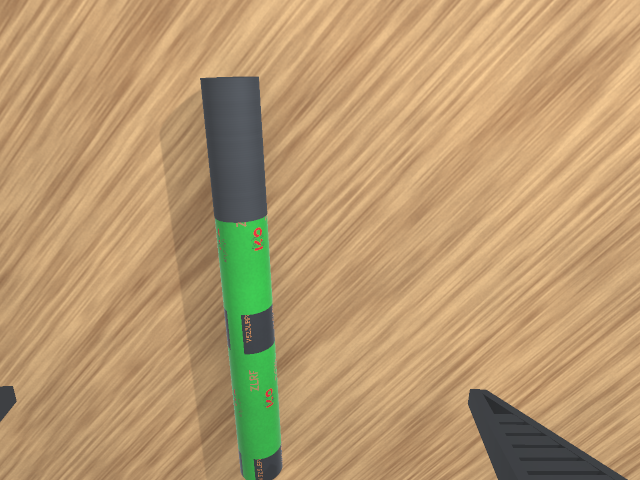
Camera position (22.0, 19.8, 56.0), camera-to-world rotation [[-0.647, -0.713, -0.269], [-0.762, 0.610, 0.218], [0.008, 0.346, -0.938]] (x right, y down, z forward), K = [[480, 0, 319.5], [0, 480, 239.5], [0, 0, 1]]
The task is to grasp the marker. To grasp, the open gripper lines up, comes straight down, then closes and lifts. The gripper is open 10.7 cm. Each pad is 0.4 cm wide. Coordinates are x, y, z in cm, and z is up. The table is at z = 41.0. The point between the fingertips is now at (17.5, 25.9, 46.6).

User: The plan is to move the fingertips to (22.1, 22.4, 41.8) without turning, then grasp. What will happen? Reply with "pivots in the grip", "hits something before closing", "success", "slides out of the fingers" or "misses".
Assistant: success

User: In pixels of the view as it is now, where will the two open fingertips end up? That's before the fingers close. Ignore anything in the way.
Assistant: (59, 120) and (429, 124)

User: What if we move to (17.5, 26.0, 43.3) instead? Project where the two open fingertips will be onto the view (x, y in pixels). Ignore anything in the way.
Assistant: (76, 325) and (432, 328)

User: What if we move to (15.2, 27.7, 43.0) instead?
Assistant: (102, 397) and (430, 398)

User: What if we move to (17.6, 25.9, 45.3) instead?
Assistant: (41, 360) and (452, 363)
